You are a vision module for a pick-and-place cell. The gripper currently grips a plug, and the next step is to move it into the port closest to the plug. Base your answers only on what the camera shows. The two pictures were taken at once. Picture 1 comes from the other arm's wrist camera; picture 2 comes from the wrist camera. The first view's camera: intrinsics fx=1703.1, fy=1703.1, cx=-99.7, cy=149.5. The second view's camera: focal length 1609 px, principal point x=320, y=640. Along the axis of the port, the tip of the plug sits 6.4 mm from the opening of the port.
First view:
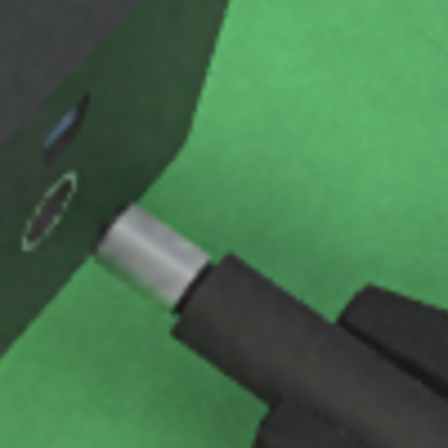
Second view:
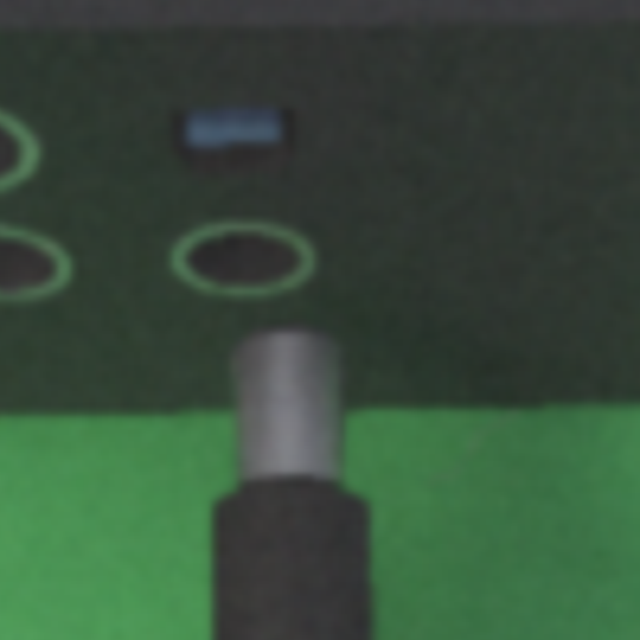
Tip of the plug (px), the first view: x=106, y=227
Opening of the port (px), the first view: x=49, y=211
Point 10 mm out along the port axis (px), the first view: x=116, y=256
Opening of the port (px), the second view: x=243, y=260
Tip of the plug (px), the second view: x=287, y=339
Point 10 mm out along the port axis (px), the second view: x=244, y=375
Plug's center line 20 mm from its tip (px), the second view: x=291, y=583
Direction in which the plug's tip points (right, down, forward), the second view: [-0.02, -0.98, 0.21]
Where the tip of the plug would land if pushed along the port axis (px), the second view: x=286, y=266
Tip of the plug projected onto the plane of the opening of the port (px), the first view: x=64, y=199
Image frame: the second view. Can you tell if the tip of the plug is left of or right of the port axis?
Right
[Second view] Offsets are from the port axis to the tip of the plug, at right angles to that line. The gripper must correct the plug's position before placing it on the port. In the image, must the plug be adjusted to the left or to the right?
To the left
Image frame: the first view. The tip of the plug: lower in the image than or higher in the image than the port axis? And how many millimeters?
Higher, 2.3 mm
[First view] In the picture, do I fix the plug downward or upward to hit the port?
Fix it downward in the picture.
